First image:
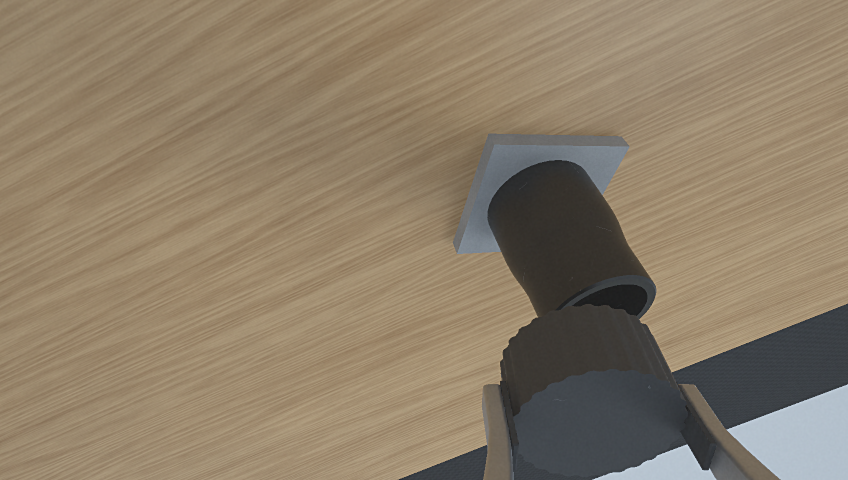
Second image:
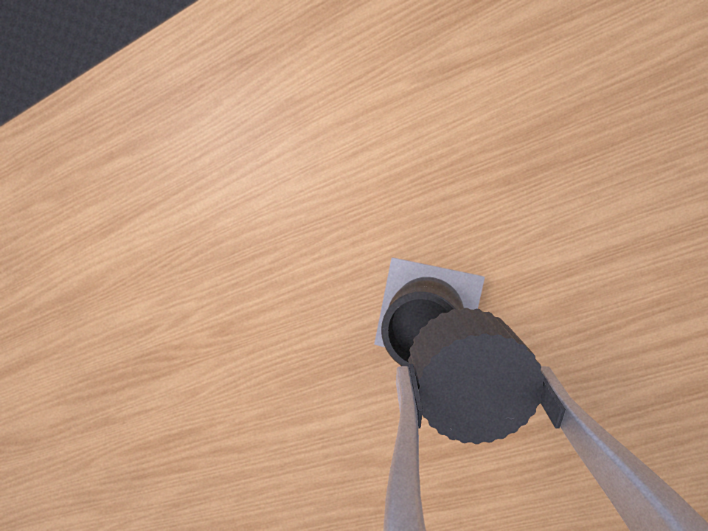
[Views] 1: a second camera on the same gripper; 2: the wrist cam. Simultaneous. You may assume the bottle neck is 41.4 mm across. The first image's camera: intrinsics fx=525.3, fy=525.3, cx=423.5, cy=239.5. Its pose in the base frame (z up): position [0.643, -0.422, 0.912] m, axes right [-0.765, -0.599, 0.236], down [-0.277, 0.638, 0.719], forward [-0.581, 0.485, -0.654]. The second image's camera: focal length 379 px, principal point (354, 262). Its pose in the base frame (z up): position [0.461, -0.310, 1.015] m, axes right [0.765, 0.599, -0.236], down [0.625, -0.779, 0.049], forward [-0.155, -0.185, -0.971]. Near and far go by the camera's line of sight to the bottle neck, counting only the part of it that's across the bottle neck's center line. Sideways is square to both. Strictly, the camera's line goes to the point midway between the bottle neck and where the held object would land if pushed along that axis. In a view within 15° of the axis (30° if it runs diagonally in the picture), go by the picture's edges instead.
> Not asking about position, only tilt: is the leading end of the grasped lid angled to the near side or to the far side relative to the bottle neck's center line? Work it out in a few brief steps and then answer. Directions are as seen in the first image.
If it were straight, the grasped lid would be seen about 67° from end-on
It's seen about 50° from end-on
Its rear end leans 67 - 50 = 17° to the near side, so its leading end points to the far side
Answer: Far side
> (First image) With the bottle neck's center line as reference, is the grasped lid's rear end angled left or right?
Left
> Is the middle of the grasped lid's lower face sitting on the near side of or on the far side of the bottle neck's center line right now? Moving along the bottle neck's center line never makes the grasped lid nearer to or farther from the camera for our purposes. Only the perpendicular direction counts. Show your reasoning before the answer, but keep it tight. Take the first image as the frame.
The first image: leading end at (576, 361), bottle neck at (601, 314)
The second image: leading end at (463, 358), bottle neck at (421, 332)
Let g be the gap along the axis, d the offset away from the first image's camera, and s the offset to the right in the first image
s ≈ -14.4 mm
In the first image it looks 9.5 mm out along the axis: 0.9 g + 0.44 d + 0.02 s = 9.5
In the second image it looks 5.5 mm out along the axis: 0.24 g - 0.73 d + 0.64 s = 5.5
Solving: g = 17.9 mm, d = -14.3 mm
Answer: Near side
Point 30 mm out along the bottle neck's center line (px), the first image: (645, 391)
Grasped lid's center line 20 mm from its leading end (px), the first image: (593, 414)
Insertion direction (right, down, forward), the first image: [-0.24, -0.72, 0.65]
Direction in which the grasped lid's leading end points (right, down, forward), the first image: [0.00, -0.57, 0.82]
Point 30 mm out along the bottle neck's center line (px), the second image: (417, 349)
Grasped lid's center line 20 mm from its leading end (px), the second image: (477, 384)
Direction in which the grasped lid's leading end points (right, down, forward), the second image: [0.00, -0.27, 0.96]
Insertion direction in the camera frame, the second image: [0.24, -0.05, 0.97]
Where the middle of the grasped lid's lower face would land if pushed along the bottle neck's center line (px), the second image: (461, 347)
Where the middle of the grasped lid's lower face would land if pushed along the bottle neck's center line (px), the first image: (554, 315)
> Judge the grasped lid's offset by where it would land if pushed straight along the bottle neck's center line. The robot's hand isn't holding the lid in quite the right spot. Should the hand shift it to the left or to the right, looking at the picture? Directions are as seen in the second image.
It should shift it to the left.
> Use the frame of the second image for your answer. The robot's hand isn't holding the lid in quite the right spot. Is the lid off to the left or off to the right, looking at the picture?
It's off to the right.
